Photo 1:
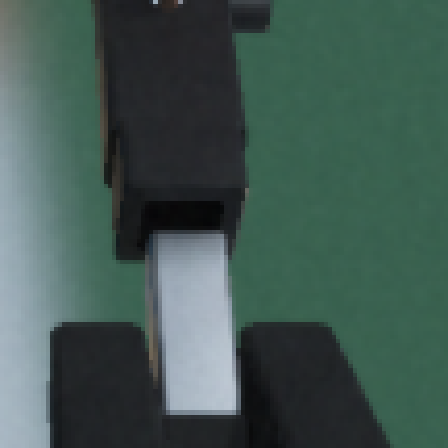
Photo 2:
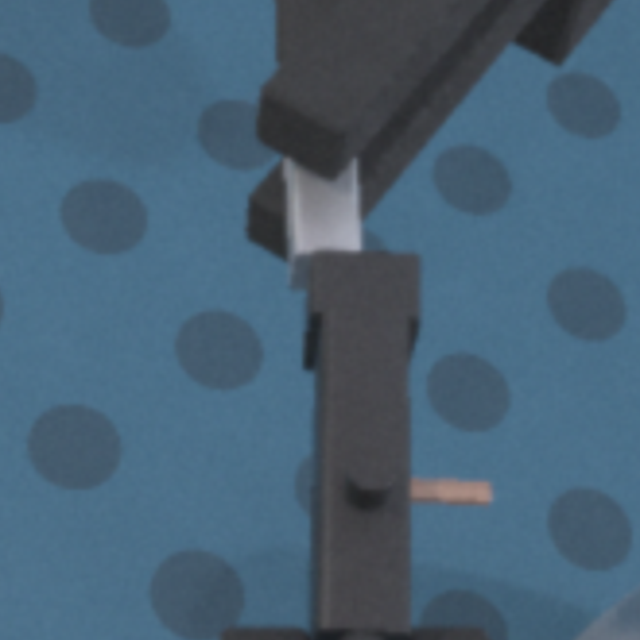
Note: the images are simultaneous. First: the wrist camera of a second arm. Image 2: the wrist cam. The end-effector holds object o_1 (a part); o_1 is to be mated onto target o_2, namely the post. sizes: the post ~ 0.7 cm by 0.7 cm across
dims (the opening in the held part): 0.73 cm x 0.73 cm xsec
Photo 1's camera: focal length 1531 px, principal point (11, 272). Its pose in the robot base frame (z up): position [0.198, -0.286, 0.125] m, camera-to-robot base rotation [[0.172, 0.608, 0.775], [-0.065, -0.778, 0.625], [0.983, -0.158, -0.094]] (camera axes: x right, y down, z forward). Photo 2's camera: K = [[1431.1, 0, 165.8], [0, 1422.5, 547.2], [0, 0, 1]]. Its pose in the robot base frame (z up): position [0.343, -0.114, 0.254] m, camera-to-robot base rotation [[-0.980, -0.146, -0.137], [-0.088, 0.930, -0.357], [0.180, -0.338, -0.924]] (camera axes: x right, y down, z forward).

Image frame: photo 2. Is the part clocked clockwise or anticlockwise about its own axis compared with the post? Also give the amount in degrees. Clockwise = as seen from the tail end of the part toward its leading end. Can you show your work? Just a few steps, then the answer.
Across its leading end, its midline runs from (307, 278) to (414, 283)
Matched to the post, that would run from (307, 277) to (414, 283)
So it's rolled about 1° anticlockwise
Final answer: 1° anticlockwise

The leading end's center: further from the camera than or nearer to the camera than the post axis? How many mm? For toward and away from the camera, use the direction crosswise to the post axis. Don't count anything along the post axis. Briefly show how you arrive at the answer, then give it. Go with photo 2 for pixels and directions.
Photo 2: leading end at (360, 280), post at (325, 272)
Photo 1: leading end at (180, 226), post at (184, 254)
Let g be the gap along the axis, d the offset away from photo 2's camera, and s the offset to the right in photo 2
s ≈ 3.7 mm
In photo 2 it looks 1.1 mm out along the axis: 0.82 g + 0.58 d - 0.01 s = 1.1
In photo 1 it looks -0.1 mm across the axis (right is positive): -0.96 d + 0.29 s = -0.1
Solving: g = 0.5 mm, d = 1.2 mm
Final answer: 1.2 mm further

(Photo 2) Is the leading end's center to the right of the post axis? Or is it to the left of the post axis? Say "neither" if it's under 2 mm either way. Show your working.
Leading end at (360, 280), post at (325, 272)
Gap along the axis ≈ 0.5 mm
Pushed straight on, it lands at (360, 277)
Its miss has a component of 35.1 px to the right
Scale that way ≈ 9.57 px/mm
Offset = 35.1 / 9.57 = 3.7 mm
Final answer: right

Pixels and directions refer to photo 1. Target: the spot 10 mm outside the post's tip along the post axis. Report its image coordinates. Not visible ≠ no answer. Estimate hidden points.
(176, 169)

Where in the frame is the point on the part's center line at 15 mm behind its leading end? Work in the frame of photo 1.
(169, 105)

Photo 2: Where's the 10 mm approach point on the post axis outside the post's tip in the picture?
(329, 353)

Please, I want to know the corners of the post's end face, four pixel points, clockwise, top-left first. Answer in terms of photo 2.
(295, 252), (363, 253), (354, 292), (289, 291)

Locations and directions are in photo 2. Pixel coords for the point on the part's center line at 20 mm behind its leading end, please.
(359, 446)

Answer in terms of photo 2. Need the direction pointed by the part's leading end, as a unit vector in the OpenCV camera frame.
[0.06, -0.91, 0.41]

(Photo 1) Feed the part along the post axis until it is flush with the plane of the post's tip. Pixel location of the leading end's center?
(180, 230)

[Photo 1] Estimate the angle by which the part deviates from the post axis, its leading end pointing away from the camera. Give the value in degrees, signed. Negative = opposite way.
-3
